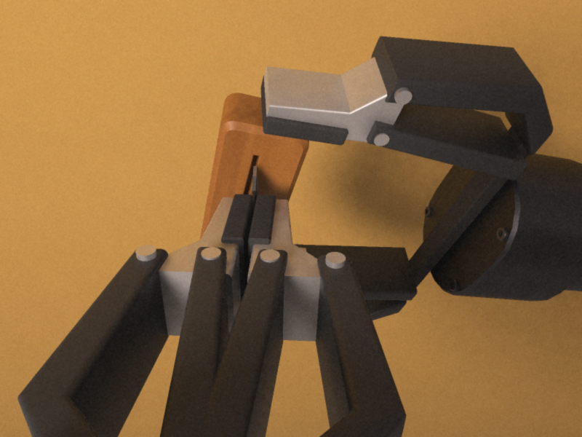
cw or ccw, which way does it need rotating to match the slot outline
cw
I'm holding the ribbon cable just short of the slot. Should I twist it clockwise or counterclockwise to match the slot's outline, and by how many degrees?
Clockwise, 14 degrees.
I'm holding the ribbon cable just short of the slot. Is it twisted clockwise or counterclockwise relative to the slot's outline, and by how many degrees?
Counterclockwise, 14 degrees.
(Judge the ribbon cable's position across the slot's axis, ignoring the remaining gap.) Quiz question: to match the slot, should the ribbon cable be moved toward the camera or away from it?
Toward it
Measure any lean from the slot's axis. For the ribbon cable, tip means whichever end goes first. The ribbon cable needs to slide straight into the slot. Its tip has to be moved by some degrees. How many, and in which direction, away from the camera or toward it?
4 degrees, away from the camera.
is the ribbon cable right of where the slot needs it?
yes
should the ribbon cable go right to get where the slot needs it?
no
